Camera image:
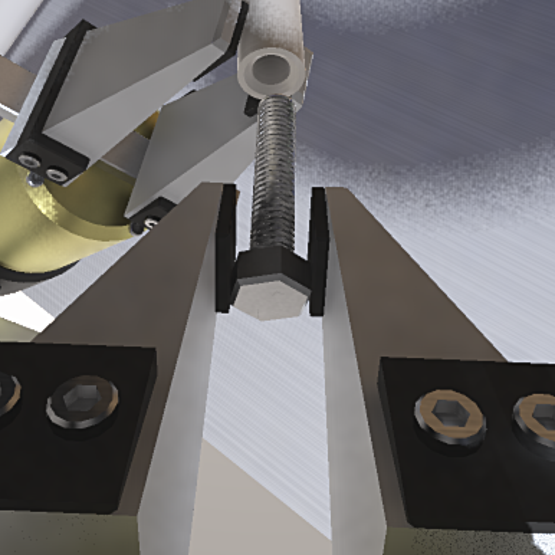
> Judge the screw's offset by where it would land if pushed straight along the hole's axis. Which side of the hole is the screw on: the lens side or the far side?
the far side
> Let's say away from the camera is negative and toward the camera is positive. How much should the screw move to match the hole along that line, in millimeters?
+1.3 mm
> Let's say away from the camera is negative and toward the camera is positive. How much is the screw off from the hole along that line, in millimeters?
-1.3 mm
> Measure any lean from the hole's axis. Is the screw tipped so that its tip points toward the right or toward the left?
Its tip points toward the right.
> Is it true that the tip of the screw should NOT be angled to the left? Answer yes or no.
no
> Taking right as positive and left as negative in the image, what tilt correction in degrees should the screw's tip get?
-3°
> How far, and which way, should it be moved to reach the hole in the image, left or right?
1.0 mm left
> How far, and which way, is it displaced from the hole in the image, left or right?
1.0 mm right
